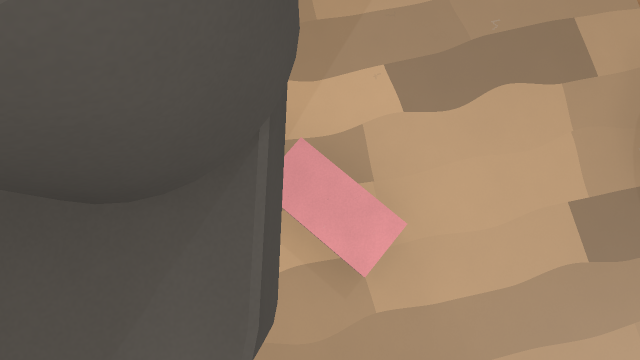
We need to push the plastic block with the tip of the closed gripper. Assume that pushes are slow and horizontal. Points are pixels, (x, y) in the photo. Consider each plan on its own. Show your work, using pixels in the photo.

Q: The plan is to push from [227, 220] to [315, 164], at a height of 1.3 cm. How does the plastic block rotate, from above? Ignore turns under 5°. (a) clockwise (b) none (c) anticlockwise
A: Center of mass: [331, 207]
Looking along the push, its line passes 2.1 cm left of the center of mass.
Pushing on the left turns it clockwise.
Answer: a

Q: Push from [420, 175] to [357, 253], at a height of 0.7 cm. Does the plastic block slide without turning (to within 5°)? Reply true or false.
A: Center of mass: [331, 207]
Looking along the push, its line passes 2.4 cm left of the center of mass.
Pushing on the left turns it clockwise.
Answer: false

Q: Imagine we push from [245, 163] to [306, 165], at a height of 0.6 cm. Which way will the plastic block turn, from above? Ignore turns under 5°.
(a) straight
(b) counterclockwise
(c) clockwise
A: Center of mass: [331, 207]
Looking along the push, its line passes 2.2 cm left of the center of mass.
Pushing on the left turns it clockwise.
Answer: c

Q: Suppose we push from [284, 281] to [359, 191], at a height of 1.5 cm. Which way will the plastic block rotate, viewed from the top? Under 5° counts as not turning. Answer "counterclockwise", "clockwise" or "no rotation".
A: Center of mass: [331, 207]
Looking along the push, its line passes 0.6 cm right of the center of mass.
Pushing on the right turns it counterclockwise.
Answer: counterclockwise

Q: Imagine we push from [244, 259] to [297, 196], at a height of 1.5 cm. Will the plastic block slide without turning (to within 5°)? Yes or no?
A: Center of mass: [331, 207]
Looking along the push, its line passes 1.5 cm left of the center of mass.
Pushing on the left turns it clockwise.
Answer: No
